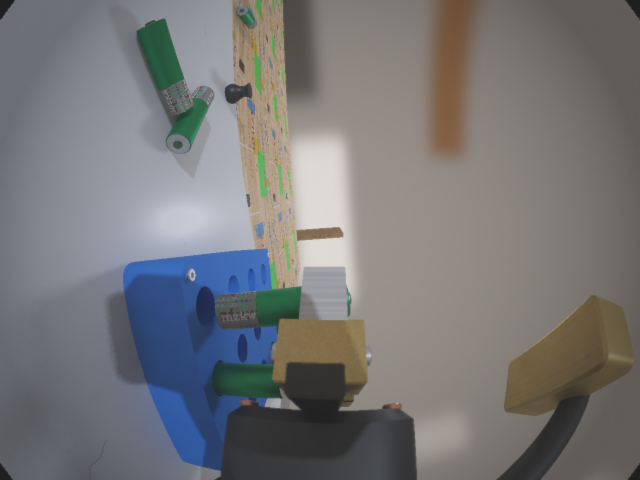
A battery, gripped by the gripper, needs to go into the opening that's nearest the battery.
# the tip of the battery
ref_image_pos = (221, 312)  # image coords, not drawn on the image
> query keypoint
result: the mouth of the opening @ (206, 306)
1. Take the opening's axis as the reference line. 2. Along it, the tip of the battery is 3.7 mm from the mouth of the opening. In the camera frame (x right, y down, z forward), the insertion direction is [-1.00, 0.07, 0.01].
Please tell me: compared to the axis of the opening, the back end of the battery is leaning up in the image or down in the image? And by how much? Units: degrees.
up, 4°
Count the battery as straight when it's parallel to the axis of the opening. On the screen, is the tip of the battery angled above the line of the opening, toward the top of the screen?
No
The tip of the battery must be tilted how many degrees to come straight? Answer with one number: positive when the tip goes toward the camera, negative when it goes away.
-4°
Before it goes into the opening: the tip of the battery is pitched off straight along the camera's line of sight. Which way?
Toward the lens
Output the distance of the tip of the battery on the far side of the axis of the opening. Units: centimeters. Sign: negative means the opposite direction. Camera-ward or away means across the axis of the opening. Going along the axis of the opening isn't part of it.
0.58
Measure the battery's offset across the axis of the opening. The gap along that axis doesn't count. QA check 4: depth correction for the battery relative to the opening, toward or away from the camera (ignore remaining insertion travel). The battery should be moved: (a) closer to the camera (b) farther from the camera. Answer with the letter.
a
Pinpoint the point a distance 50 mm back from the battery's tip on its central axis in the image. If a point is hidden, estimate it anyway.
(347, 298)
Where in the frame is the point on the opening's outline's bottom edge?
(207, 327)
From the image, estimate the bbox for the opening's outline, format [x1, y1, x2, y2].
[196, 286, 215, 327]
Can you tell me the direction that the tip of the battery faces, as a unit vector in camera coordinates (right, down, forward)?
[-0.99, 0.12, -0.08]
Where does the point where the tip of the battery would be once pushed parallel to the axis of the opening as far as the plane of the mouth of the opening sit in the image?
(213, 312)
